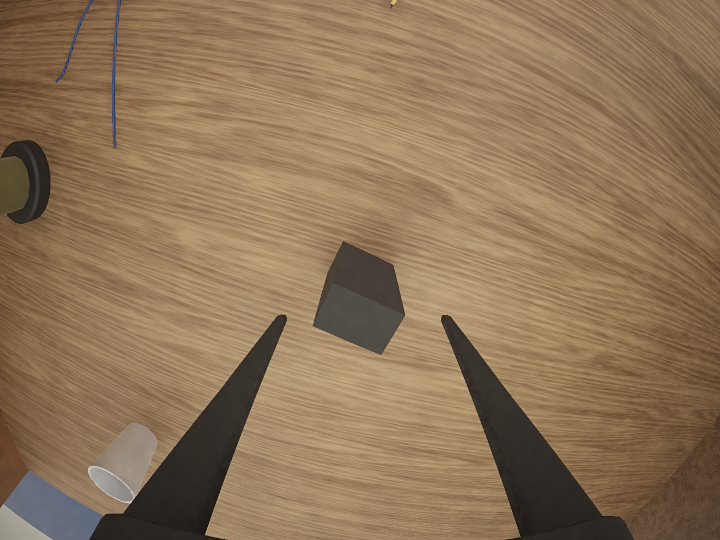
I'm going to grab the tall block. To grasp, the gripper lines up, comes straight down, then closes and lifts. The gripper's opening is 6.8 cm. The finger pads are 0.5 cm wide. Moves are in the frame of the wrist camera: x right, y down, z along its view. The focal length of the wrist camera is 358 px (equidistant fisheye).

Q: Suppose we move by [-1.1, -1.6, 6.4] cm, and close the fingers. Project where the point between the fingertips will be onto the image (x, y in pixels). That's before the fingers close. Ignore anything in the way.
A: [344, 278]

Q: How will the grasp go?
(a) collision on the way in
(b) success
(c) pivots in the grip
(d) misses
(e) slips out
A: e

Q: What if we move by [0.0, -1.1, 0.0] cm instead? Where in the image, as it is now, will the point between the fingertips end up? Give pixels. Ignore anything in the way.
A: [363, 294]

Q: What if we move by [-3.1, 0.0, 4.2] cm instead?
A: [306, 308]

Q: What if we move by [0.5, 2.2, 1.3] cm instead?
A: [374, 360]

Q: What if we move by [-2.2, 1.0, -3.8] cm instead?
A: [300, 364]
